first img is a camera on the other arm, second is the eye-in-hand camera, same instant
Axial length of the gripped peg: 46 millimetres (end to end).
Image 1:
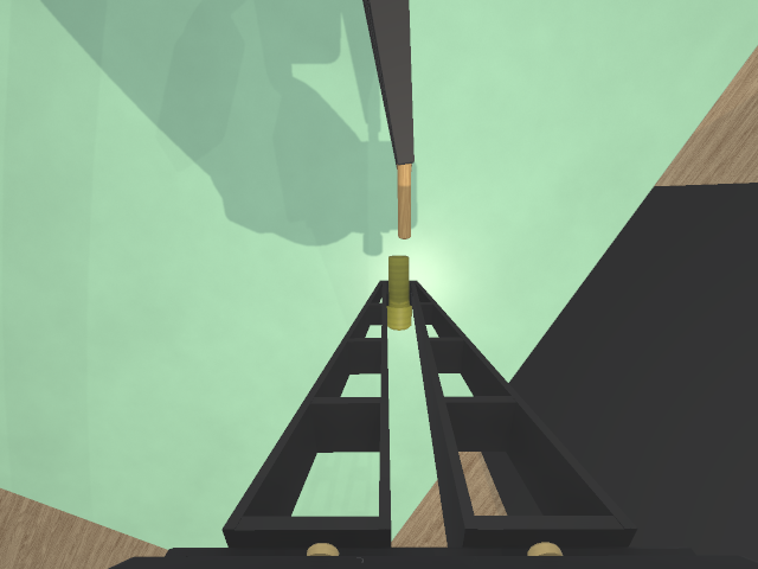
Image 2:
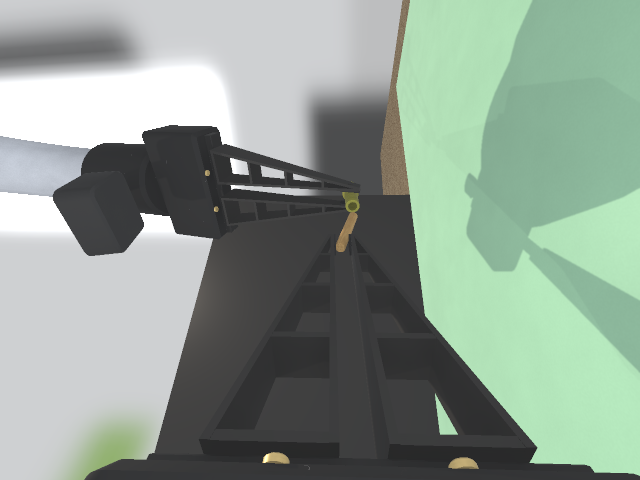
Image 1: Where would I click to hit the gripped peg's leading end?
(404, 237)
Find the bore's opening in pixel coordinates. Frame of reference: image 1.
(398, 256)
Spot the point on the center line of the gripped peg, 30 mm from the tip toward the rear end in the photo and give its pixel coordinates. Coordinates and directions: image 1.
(404, 175)
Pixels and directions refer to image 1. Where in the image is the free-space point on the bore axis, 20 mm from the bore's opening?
(398, 216)
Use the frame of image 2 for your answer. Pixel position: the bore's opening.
(352, 206)
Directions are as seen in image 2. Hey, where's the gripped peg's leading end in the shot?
(353, 215)
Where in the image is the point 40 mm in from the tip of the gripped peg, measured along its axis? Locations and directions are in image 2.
(341, 243)
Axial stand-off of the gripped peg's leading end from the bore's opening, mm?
9 mm
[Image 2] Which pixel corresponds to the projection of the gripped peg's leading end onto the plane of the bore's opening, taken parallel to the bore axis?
(352, 210)
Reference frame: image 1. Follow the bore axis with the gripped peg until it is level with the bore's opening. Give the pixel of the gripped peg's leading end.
(404, 256)
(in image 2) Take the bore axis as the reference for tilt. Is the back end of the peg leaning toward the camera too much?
Yes
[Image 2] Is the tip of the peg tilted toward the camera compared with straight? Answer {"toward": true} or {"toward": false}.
{"toward": false}
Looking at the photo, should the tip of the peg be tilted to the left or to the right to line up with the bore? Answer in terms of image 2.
To the left.
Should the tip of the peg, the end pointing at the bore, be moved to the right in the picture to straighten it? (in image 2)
No
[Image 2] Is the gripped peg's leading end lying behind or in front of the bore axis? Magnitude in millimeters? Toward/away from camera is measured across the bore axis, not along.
behind, 3 mm
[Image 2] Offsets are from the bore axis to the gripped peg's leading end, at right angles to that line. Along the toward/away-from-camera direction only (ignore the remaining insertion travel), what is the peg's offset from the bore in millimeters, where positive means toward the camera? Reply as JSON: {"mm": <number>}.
{"mm": -3}
